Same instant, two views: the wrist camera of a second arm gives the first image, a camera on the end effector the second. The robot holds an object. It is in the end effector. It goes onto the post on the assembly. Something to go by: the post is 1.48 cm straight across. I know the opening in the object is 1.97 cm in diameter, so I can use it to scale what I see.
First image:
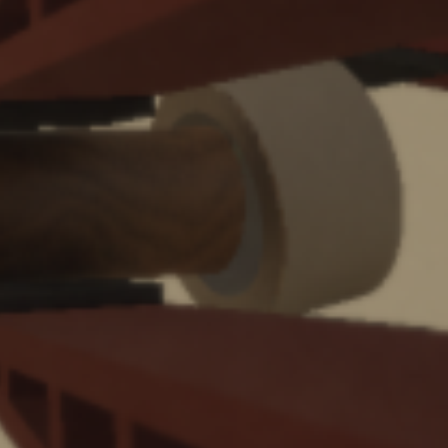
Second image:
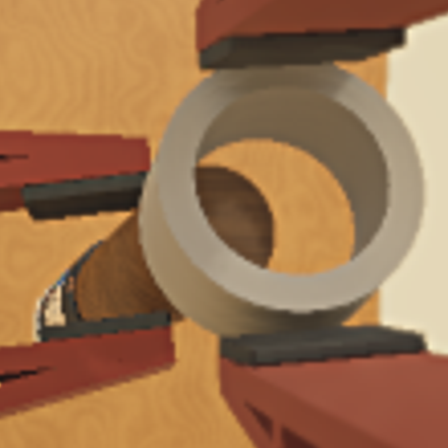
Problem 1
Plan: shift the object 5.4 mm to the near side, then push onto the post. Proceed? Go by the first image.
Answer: No. Swing the object's back end 11° toward the bottom of the picture, pivoting on its leading end. Then make that move, and push it straight on.
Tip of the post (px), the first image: (207, 200)
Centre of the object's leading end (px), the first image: (210, 204)
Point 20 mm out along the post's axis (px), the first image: (376, 195)
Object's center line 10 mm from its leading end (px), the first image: (291, 184)
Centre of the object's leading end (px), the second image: (264, 226)
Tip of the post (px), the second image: (208, 231)
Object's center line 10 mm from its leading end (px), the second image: (283, 193)
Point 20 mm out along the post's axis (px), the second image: (248, 203)
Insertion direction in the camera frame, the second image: [-0.17, 0.13, 0.98]
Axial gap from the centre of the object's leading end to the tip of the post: 3.3 mm
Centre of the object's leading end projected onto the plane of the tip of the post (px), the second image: (257, 230)
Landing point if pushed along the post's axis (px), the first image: (182, 205)
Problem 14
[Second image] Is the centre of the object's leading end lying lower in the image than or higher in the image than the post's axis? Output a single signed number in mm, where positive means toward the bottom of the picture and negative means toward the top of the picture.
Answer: -0.3
